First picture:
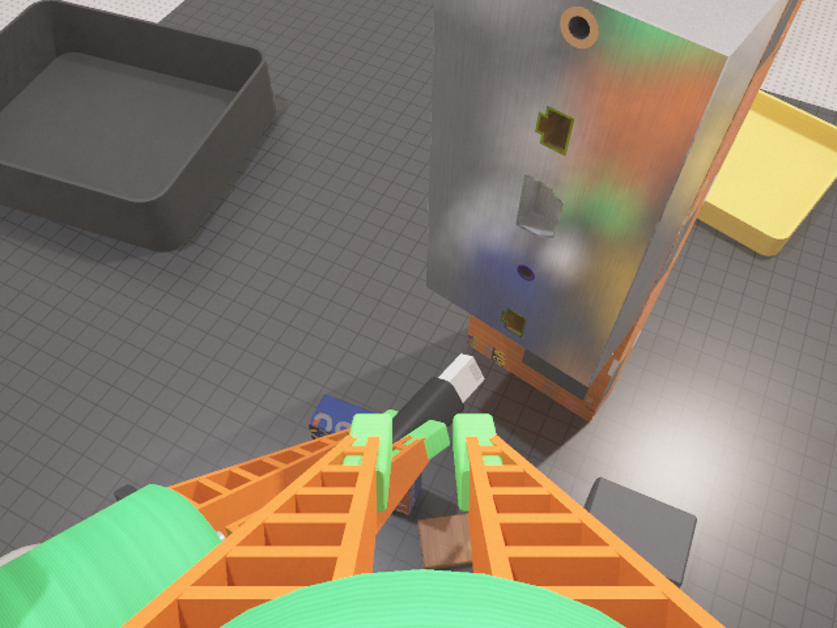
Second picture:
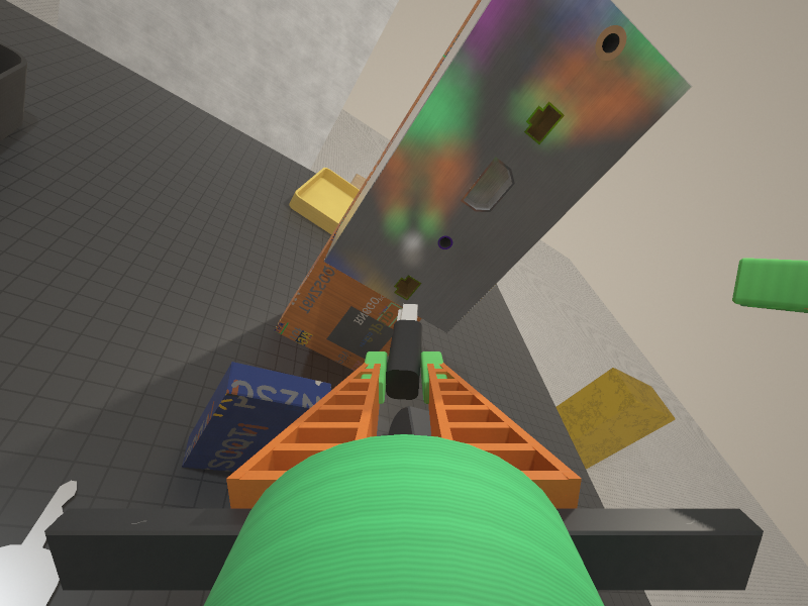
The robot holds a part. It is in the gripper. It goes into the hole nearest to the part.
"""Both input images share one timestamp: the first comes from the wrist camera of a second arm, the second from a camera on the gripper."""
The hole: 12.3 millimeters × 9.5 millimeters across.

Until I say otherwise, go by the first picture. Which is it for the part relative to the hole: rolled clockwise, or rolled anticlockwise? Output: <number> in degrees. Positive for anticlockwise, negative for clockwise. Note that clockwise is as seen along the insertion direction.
+34
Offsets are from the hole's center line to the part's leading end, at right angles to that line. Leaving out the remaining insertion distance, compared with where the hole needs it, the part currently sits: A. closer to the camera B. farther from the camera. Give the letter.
A
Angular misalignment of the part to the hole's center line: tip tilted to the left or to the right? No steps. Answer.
Right
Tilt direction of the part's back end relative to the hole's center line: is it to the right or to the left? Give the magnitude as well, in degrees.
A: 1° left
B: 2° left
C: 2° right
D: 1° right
B
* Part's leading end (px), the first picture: (473, 366)
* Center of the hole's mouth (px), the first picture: (514, 323)
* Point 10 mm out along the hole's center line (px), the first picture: (501, 339)
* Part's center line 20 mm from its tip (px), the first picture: (440, 401)
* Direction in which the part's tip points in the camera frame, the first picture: [0.64, -0.63, 0.43]
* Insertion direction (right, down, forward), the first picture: [0.61, -0.65, 0.45]
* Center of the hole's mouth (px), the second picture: (407, 287)
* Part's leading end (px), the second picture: (410, 313)
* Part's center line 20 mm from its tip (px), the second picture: (407, 340)
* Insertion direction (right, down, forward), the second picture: [0.05, -0.57, 0.82]
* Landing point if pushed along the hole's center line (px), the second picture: (412, 281)
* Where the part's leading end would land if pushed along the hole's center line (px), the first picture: (515, 315)
